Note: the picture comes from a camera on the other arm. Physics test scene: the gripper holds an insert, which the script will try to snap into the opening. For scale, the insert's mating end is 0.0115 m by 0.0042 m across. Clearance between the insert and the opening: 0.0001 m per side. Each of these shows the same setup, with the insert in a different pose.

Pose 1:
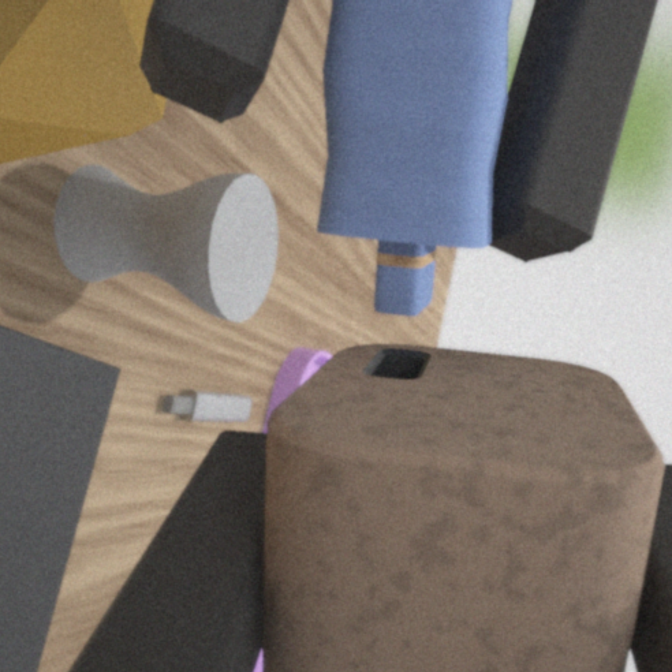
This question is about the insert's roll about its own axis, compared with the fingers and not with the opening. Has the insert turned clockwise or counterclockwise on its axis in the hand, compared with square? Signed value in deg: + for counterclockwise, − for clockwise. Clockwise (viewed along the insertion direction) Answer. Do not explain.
-28
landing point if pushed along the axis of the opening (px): [400, 362]

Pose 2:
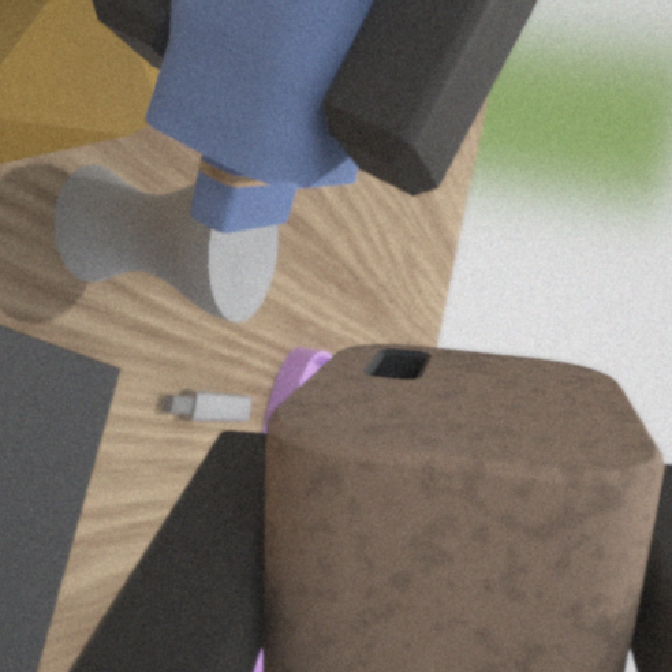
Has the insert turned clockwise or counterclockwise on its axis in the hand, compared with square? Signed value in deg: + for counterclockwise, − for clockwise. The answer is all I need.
0
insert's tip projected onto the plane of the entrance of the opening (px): [239, 347]

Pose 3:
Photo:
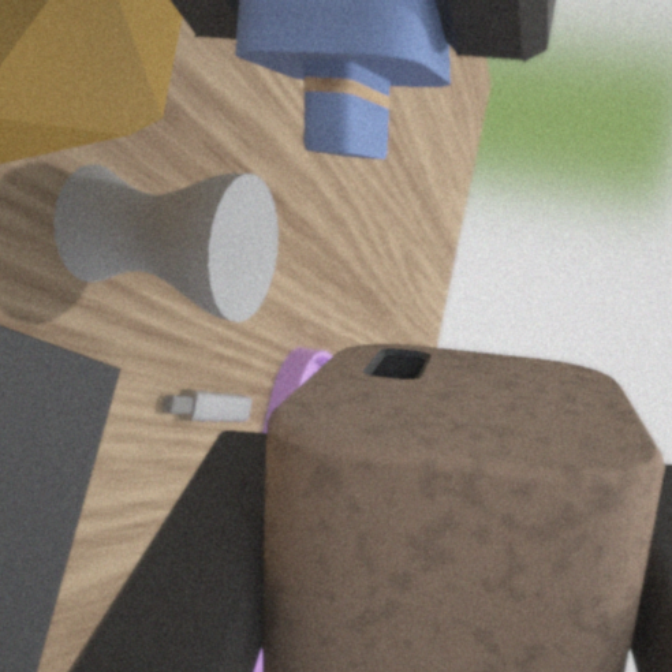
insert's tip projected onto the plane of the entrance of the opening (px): [337, 368]

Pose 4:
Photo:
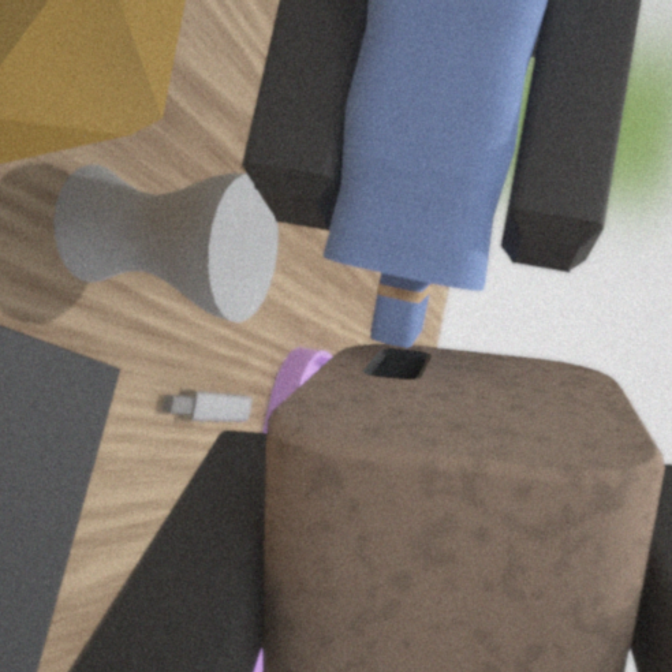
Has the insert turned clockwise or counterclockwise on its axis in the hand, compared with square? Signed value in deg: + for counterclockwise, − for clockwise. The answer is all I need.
0
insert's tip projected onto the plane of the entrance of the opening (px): [395, 359]

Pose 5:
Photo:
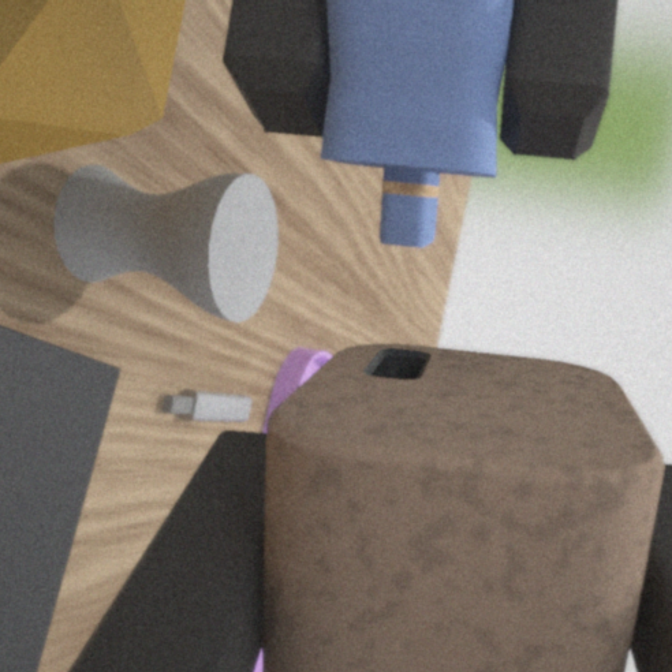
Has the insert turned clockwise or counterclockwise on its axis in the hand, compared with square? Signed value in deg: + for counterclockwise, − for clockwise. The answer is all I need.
0
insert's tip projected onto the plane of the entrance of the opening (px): [399, 362]

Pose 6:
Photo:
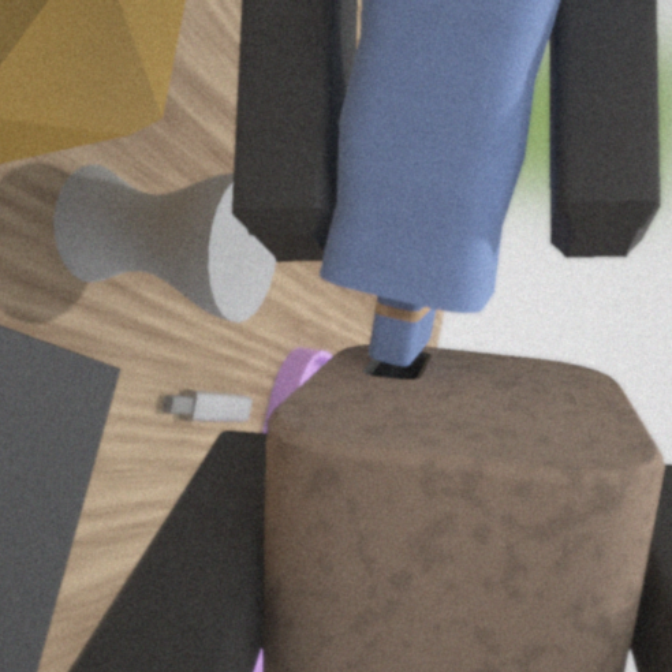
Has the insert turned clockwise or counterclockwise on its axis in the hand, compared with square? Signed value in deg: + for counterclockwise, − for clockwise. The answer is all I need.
-6
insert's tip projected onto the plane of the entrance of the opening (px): [399, 362]

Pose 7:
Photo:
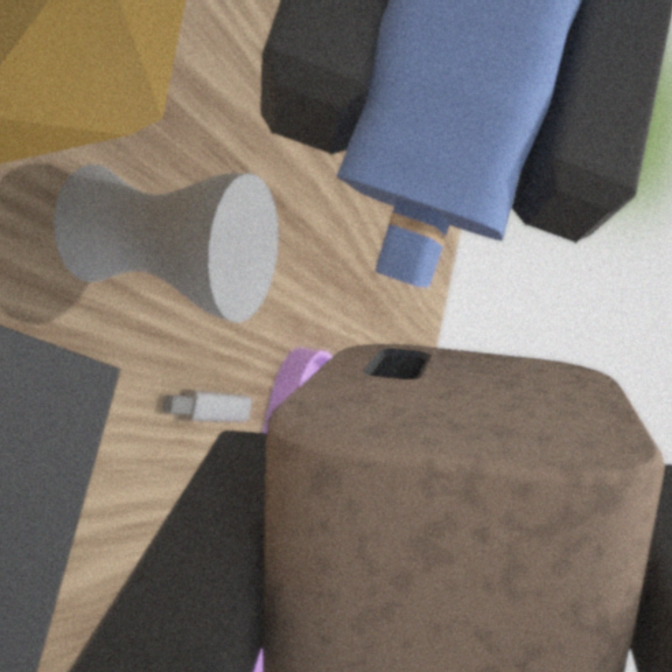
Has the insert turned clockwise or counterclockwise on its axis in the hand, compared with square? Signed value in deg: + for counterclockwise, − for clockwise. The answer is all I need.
-14
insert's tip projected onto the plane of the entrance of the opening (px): [396, 366]
